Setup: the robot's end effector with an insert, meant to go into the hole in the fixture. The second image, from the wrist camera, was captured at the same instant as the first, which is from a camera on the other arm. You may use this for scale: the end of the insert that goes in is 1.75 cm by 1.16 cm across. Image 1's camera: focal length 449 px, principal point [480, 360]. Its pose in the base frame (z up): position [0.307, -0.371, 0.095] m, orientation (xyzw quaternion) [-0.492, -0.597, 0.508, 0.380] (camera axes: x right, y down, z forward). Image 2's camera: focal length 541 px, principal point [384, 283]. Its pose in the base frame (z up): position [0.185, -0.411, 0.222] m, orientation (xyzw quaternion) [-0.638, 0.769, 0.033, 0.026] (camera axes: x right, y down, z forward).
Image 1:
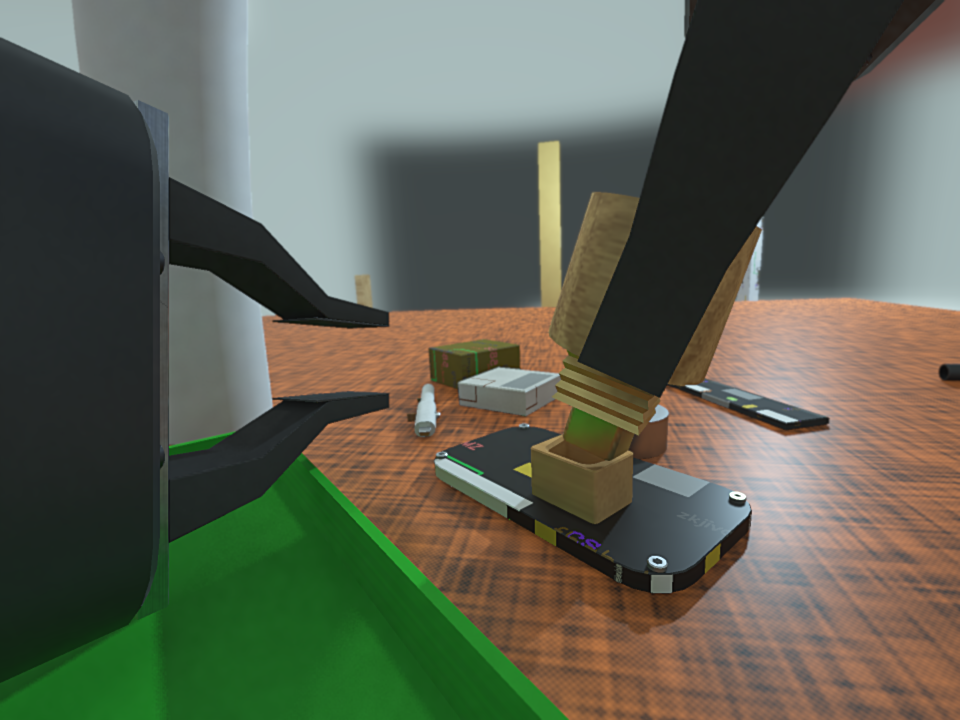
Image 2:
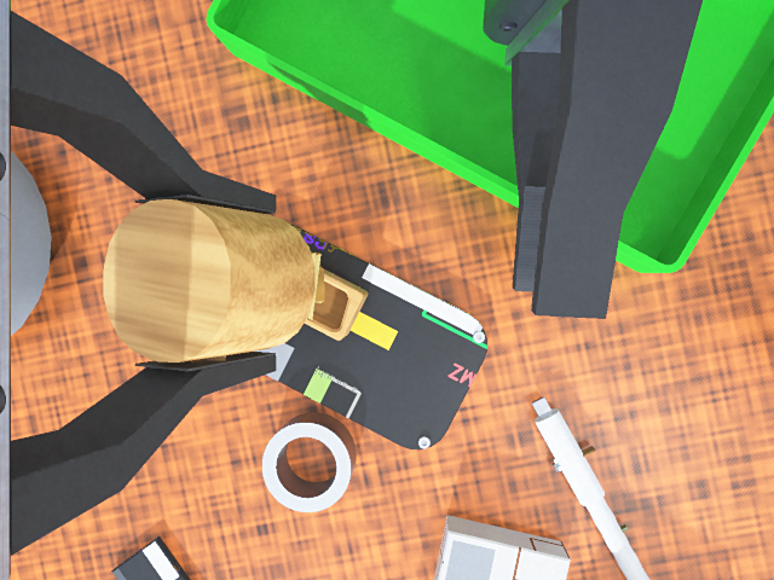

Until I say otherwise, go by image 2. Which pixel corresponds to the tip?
[304, 281]

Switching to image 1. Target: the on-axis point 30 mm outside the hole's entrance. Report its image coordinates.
[580, 347]

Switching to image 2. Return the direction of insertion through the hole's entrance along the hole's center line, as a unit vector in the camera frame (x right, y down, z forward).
[0.08, -0.02, 1.00]

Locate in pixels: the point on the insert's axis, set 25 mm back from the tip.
[259, 281]

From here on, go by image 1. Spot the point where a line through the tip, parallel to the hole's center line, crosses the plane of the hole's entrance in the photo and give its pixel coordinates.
[591, 460]

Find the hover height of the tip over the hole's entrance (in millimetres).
4.9 mm

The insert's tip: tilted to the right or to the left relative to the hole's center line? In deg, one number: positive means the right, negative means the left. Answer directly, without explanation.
-16.8

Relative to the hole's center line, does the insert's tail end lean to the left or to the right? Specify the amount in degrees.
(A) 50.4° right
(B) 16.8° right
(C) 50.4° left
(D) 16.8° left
B

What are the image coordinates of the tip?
[591, 443]

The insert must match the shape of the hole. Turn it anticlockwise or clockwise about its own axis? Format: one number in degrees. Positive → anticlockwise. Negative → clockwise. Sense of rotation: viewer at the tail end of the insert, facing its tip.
-18.6

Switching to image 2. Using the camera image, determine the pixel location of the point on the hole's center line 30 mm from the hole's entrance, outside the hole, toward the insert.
[299, 307]

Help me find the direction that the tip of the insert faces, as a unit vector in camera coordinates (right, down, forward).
[0.38, 0.00, 0.93]

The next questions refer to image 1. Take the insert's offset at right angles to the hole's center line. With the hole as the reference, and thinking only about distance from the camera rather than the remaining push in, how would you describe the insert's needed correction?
Further from the camera

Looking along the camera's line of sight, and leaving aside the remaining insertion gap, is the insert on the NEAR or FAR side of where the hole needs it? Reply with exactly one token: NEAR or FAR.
NEAR

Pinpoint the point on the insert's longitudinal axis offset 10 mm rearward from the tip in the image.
[603, 411]

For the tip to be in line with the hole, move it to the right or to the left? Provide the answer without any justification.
left

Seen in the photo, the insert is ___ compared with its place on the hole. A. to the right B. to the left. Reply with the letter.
A

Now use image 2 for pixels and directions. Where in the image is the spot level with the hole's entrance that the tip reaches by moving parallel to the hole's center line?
[307, 281]

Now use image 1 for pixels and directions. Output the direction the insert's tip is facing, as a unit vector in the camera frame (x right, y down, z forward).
[-0.22, 0.92, 0.32]

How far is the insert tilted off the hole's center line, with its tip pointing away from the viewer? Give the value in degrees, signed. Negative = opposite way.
4.4

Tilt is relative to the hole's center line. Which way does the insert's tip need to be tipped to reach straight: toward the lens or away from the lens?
Toward the lens, by 4.4°.

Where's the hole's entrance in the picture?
[580, 449]

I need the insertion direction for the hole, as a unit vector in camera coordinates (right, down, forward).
[0.05, 0.98, 0.20]

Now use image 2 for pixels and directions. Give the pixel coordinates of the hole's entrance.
[320, 301]
